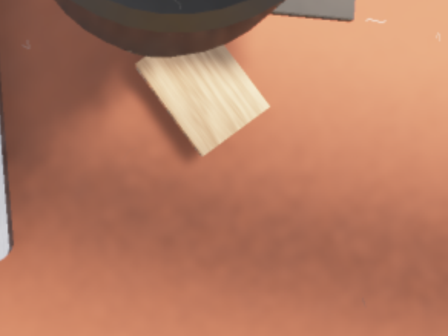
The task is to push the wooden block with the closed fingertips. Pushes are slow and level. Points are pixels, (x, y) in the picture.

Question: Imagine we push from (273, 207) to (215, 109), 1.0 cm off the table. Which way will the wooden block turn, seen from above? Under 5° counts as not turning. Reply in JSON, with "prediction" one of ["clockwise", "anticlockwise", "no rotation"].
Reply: {"prediction": "no rotation"}

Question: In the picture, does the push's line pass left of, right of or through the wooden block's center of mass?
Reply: Through it

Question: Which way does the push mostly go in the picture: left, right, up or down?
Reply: up
